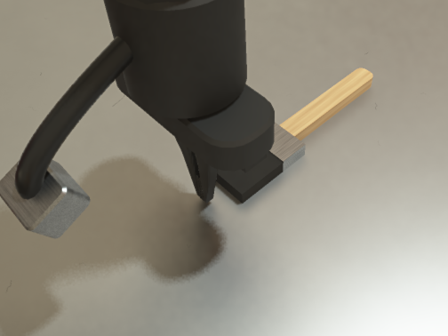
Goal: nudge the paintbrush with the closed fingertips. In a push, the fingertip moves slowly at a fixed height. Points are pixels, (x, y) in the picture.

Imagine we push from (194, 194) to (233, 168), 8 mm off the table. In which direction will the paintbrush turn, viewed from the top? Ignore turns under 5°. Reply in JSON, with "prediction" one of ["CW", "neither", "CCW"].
{"prediction": "neither"}
